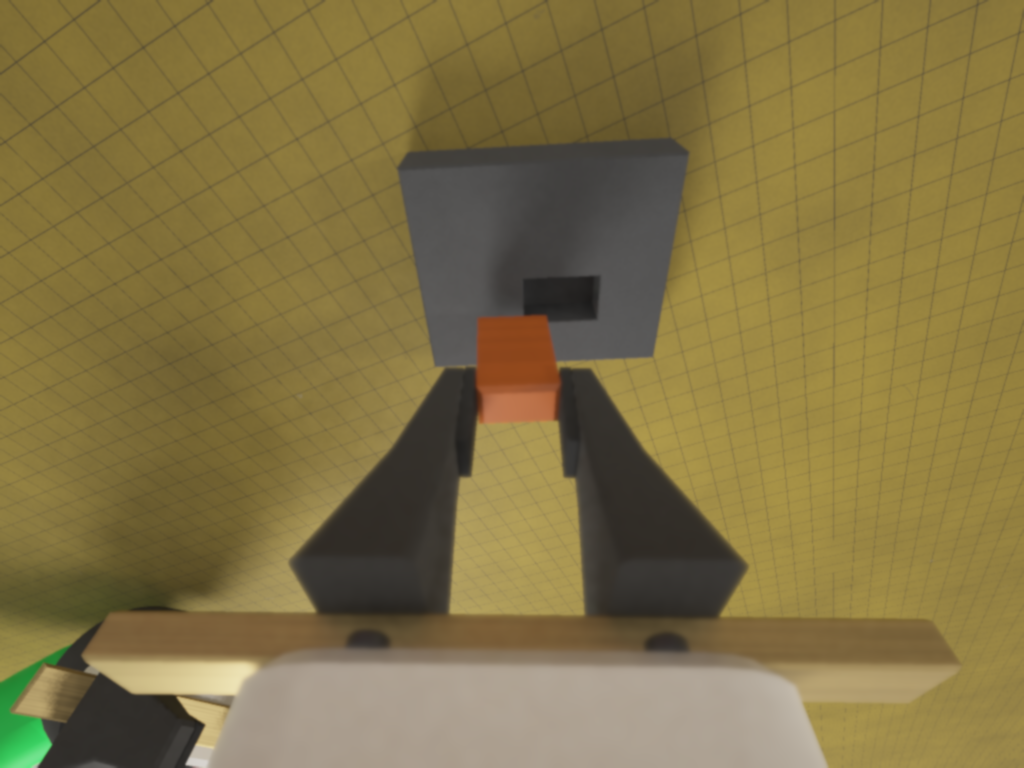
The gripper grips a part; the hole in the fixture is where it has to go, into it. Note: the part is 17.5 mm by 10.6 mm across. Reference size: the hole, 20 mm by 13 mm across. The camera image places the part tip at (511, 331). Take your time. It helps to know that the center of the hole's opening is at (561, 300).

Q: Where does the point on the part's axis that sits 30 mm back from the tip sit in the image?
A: (518, 406)
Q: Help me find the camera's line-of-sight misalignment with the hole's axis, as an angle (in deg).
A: 29.5 deg
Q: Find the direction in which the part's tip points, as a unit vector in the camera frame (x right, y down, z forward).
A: [-0.05, -0.62, 0.78]
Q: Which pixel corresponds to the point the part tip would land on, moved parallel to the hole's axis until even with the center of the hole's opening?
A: (511, 320)
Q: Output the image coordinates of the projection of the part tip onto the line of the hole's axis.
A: (563, 310)
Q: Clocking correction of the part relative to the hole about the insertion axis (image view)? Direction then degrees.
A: CCW 2.4 deg
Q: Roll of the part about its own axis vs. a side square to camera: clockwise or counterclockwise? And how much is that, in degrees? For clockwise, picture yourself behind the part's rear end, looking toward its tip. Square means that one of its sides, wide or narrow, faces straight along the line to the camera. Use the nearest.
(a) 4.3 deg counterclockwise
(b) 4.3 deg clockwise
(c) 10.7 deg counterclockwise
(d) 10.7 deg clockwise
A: b
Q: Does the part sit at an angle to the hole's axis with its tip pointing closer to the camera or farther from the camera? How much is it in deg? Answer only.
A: farther, 0.3 deg
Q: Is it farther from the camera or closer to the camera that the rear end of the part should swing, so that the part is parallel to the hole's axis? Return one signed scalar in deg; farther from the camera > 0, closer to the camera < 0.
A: 0.3
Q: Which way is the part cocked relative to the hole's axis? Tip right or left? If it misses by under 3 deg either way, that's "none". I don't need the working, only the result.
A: none
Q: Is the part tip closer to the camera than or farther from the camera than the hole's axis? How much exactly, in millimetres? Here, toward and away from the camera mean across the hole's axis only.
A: farther, 5 mm
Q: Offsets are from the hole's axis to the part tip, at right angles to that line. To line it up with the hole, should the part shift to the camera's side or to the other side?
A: the camera's side
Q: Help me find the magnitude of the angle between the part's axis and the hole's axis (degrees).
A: 2.3 deg
